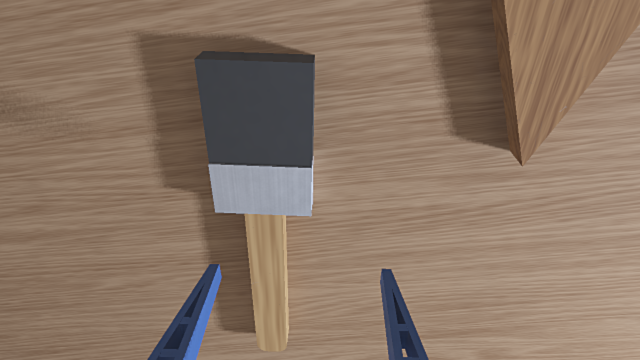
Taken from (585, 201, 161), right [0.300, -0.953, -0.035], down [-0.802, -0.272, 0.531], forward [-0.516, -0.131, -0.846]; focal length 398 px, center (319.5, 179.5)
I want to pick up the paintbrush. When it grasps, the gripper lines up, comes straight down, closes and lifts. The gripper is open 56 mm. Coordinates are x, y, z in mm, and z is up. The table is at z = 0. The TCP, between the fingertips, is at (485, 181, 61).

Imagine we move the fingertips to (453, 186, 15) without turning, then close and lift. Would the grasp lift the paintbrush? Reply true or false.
false
